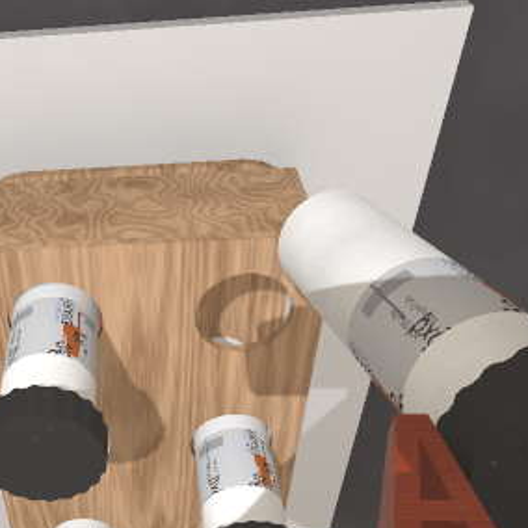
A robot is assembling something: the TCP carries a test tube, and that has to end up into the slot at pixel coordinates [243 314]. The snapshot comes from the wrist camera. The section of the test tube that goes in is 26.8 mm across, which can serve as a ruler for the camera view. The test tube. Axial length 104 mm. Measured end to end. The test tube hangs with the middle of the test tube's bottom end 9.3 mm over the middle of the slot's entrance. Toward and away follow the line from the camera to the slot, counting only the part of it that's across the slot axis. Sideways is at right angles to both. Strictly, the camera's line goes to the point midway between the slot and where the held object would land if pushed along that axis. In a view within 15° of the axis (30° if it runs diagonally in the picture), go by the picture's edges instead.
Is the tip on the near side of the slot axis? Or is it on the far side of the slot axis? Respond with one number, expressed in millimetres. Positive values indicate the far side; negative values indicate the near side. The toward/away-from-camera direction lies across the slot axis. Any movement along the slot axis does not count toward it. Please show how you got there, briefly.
Tip at (326, 239), slot at (243, 314)
Gap along the axis ≈ 9.3 mm
Pushed straight in, it lands at (319, 221)
Its miss has a component of 63.7 px to the near side
Scale that way ≈ 2.8 px/mm
Offset = 63.7 / 2.8 = 22.8 mm
So: -22.8
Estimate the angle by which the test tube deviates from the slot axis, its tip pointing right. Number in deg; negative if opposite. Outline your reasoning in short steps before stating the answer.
Tip at (326, 239)
50 mm back along its center line: (410, 317)
If it were straight, that would be at (376, 361)
The difference has a component of 42.2 px right
At about 5.14 px/mm, that's 42.2 / 5.14 = 8.2 mm
Its rear end leans asin(8.2 / 50) = 9° that way, so its tip points left
So: -9
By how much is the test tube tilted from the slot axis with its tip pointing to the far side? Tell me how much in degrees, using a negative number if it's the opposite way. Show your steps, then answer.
Tip at (326, 239)
50 mm back along its center line: (410, 317)
If it were straight, that would be at (376, 361)
The difference has a component of 28.8 px to the near side
At about 3.47 px/mm, that's 28.8 / 3.47 = 8.3 mm
Its rear end leans asin(8.3 / 50) = 10° that way, so its tip points to the far side
So: +10
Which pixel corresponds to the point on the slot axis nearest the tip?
(247, 333)
